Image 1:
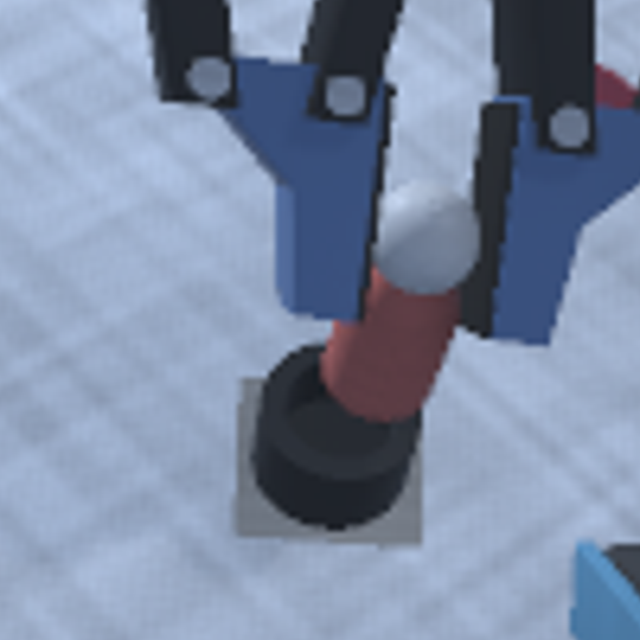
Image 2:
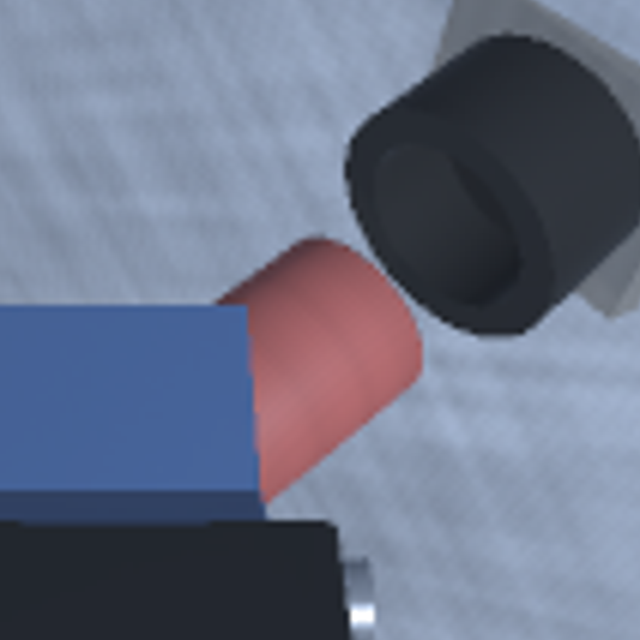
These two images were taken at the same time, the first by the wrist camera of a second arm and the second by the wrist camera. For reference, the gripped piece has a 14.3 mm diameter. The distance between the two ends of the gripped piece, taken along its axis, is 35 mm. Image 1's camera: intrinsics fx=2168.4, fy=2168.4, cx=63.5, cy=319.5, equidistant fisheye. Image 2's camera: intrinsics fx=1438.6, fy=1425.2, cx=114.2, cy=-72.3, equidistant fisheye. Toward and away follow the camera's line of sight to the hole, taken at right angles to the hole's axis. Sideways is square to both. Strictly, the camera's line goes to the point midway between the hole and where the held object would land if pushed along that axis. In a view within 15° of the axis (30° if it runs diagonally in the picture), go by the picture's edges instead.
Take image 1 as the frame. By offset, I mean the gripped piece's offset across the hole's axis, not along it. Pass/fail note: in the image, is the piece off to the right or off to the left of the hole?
Off to the right
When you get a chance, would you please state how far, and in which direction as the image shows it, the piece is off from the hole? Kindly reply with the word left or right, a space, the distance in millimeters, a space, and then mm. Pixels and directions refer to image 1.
right 3 mm
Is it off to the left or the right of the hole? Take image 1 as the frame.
right
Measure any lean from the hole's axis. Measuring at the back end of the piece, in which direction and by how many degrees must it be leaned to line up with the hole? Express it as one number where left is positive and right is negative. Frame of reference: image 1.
+3°
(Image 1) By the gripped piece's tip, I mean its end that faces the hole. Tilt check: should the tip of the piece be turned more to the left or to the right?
right
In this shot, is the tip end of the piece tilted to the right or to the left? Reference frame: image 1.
It's tilted to the left.
